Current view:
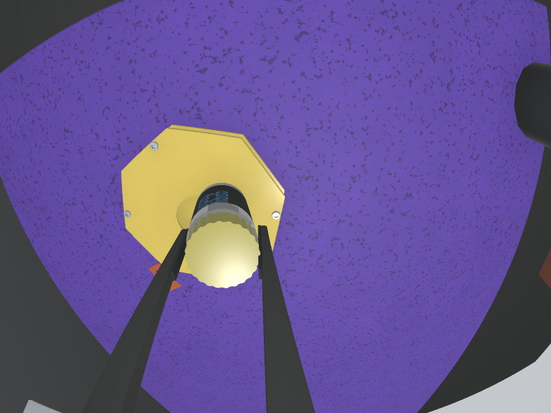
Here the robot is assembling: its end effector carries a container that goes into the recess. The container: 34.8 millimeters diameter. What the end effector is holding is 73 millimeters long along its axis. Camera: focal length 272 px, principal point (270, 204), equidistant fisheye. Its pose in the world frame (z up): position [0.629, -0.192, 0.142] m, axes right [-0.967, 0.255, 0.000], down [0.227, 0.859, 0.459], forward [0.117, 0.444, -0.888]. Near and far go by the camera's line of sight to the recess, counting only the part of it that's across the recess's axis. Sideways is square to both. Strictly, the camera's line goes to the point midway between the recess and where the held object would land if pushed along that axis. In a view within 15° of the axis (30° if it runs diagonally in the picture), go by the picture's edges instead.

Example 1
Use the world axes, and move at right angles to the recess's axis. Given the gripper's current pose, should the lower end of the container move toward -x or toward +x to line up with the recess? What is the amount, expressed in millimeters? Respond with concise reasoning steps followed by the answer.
Move to the right ≈ -11.5 mm, along [-0.77, 0.63, 0.00]
Move away from the viewer ≈ 18.6 mm, along [0.63, 0.77, 0.00]
x: -11.5 × -0.77 + 18.6 × 0.63 = 20.6 mm
Final answer: 20.6 mm +x

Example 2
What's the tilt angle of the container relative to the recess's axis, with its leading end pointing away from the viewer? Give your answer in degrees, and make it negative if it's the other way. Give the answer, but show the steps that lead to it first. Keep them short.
Leading end at (221, 206)
50 mm back along its center line: (222, 235)
If it were straight, that would be at (207, 251)
The difference has a component of 17.9 px toward the viewer
At about 1.52 px/mm, that's 17.9 / 1.52 = 11.8 mm
Its tail end leans asin(11.8 / 50) = 14° that way, so its leading end points away from the viewer
Final answer: 14

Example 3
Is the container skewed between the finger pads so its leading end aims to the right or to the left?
left

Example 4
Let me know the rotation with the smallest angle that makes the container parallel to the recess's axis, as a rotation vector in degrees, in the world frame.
[-8, 12, 0]

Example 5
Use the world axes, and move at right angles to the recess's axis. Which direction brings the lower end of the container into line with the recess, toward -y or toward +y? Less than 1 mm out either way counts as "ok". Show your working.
Move to the right ≈ -11.5 mm, along [-0.77, 0.63, 0.00]
Move away from the viewer ≈ 18.6 mm, along [0.63, 0.77, 0.00]
y: -11.5 × 0.63 + 18.6 × 0.77 = 7.1 mm
Final answer: +y

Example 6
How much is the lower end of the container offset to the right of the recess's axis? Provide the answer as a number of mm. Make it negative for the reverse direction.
11.5

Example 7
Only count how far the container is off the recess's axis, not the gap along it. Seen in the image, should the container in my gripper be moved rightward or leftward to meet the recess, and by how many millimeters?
Leftward, 11.5 mm

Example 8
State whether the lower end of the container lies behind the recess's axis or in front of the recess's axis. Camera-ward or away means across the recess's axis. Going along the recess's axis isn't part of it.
in front

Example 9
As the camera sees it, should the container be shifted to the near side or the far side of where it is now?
the far side

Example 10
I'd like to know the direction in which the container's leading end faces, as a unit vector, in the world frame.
[0.21, 0.13, -0.97]

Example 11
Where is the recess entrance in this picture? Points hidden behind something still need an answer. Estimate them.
(199, 219)

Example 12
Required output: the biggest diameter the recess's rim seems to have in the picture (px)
49

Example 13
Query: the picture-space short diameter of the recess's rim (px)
41

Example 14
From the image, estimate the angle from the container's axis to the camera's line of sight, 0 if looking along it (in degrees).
17

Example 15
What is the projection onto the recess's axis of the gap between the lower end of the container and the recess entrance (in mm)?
4.0

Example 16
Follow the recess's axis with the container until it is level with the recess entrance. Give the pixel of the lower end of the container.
(222, 204)
